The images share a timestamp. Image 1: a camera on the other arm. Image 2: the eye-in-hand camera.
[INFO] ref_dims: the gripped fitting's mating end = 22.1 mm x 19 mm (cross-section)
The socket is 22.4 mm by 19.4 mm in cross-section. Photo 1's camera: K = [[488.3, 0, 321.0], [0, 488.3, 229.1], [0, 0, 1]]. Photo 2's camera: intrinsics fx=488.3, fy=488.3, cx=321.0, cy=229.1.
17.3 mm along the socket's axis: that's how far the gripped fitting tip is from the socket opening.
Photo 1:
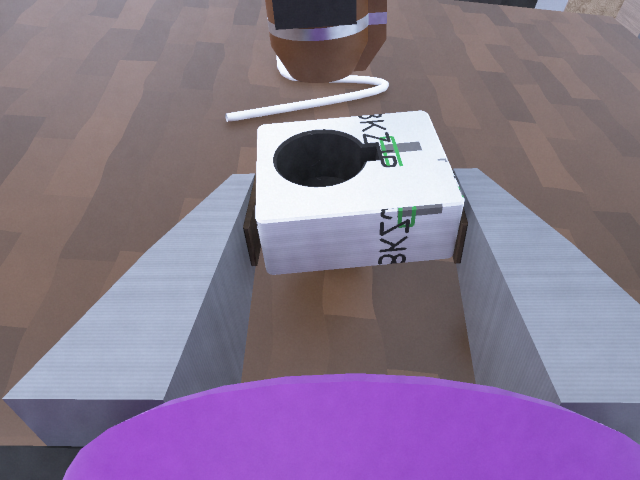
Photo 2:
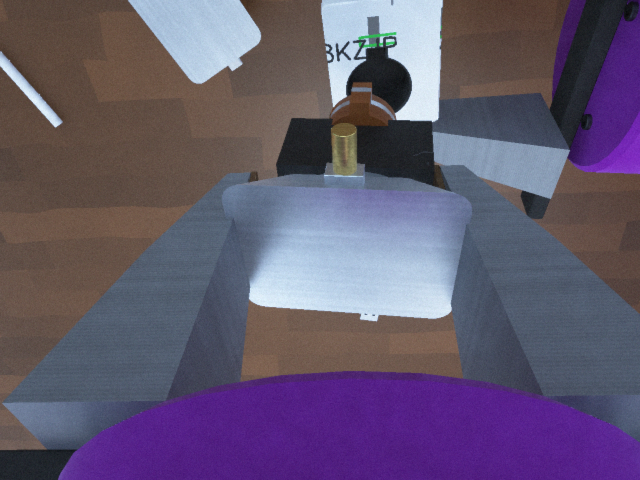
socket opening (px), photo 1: (320, 156)
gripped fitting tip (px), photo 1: (321, 70)
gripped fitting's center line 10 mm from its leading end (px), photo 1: (318, 18)
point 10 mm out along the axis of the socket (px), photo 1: (317, 116)
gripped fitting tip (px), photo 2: (364, 113)
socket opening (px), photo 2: (378, 89)
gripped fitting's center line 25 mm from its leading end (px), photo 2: (357, 165)
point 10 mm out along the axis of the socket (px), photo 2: (381, 104)
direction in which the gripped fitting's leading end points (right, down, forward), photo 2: [0.13, -0.68, 0.72]
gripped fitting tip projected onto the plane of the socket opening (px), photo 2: (361, 86)
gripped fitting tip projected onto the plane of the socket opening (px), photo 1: (325, 141)

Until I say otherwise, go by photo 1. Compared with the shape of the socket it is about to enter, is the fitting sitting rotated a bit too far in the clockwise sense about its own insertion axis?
Yes

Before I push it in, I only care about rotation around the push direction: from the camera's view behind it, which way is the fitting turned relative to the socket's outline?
Clockwise

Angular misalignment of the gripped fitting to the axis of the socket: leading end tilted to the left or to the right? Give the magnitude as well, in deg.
right, 1°

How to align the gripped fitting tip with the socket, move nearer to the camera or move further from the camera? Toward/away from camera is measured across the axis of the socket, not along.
nearer

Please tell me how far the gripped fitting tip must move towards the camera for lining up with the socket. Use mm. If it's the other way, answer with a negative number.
+5

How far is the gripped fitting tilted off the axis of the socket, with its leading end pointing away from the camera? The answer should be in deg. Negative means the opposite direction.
-7

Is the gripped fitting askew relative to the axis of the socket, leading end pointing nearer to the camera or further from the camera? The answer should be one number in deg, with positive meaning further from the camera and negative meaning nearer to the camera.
-7

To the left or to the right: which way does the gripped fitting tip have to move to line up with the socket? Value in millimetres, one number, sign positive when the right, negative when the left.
-1

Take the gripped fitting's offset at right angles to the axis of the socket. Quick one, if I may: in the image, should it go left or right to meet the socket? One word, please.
left

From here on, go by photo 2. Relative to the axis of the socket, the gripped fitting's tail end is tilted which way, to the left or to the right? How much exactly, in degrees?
left, 7°
